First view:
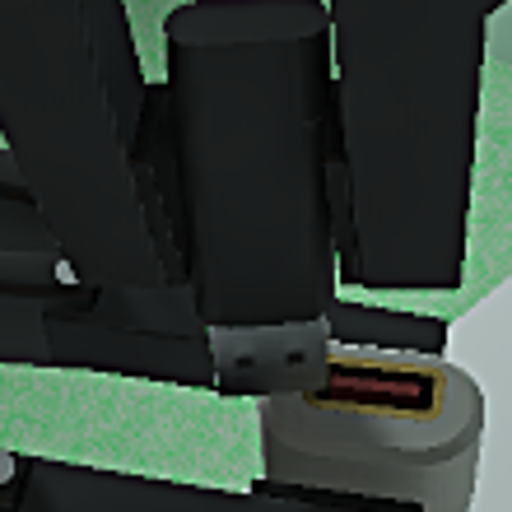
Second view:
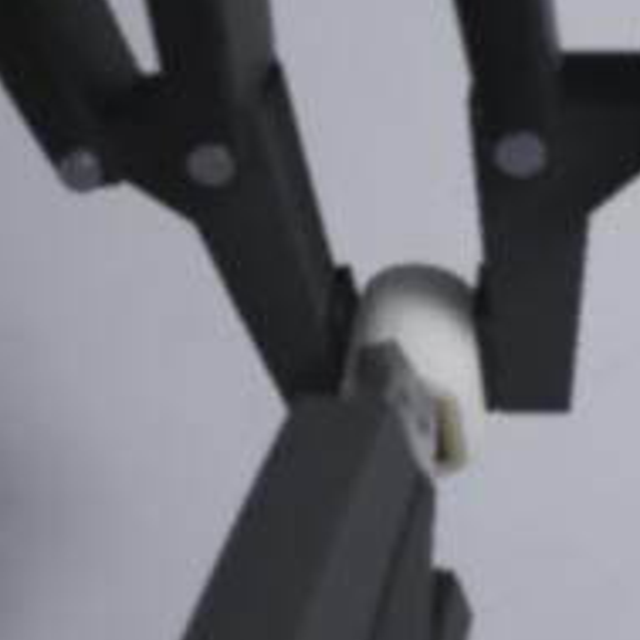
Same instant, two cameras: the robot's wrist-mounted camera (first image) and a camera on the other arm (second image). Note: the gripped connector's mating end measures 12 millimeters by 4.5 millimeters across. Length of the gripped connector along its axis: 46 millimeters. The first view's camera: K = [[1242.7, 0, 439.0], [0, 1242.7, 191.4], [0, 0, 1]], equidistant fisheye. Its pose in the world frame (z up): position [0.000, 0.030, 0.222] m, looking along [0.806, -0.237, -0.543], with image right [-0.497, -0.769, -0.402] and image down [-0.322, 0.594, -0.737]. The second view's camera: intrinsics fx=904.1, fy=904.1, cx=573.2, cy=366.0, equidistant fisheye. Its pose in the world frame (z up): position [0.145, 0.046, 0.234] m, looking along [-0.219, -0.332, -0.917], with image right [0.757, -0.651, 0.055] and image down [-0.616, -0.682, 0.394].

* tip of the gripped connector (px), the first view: [271, 379]
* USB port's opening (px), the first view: [374, 387]
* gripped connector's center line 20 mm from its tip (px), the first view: [261, 244]
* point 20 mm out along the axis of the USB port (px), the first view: [378, 257]
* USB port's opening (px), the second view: [421, 432]
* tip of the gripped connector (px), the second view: [399, 375]
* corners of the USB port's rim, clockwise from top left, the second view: [391, 399], [435, 400], [448, 461], [407, 460]
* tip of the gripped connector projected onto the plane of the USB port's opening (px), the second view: [399, 373]
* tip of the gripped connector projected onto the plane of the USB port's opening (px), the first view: [271, 380]
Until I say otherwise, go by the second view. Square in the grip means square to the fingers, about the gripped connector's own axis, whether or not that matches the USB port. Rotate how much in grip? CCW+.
-11°
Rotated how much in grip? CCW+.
+11°
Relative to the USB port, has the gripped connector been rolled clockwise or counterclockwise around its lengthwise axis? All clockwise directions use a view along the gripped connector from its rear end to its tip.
counterclockwise
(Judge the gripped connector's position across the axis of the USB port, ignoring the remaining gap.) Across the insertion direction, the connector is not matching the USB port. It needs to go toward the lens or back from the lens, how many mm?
Back from the lens, 11 mm.
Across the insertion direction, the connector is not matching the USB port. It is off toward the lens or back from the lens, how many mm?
Toward the lens, 11 mm.
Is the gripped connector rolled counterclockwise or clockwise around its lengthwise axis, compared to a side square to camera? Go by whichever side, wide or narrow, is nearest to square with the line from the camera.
counterclockwise
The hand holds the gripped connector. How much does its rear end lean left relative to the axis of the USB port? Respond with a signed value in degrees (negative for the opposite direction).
-1
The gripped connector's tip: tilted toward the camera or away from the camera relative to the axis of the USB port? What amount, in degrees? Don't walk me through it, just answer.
away, 1°
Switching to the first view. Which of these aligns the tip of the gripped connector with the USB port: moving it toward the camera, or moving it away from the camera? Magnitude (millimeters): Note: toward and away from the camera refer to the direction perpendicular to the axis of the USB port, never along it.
toward, 1 mm
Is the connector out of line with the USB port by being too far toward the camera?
No
